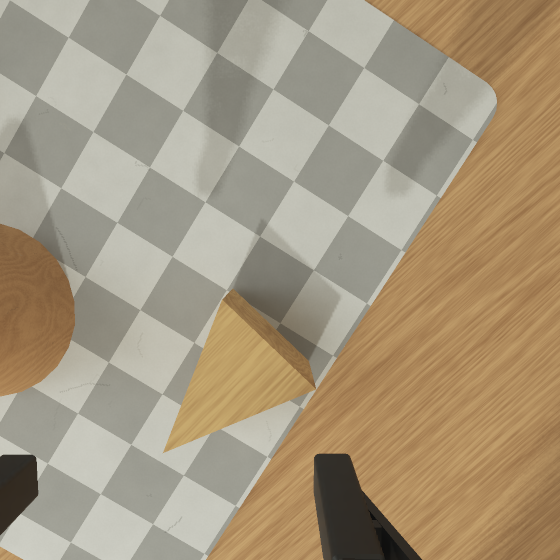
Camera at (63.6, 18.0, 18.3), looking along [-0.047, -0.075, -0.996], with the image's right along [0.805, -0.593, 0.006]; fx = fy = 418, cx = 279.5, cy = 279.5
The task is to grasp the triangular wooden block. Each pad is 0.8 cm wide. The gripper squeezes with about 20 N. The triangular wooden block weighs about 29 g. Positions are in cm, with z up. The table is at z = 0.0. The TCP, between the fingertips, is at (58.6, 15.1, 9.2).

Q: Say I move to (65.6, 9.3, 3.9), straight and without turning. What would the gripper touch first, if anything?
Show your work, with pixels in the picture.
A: Path of the gripper's tip: (176, 475) to (466, 406)
Height above the table: 9.2 cm to 3.9 cm
Nothing is in the way.
Answer: Nothing

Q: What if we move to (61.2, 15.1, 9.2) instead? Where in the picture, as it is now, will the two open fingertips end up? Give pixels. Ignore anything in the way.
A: (128, 409) and (406, 409)
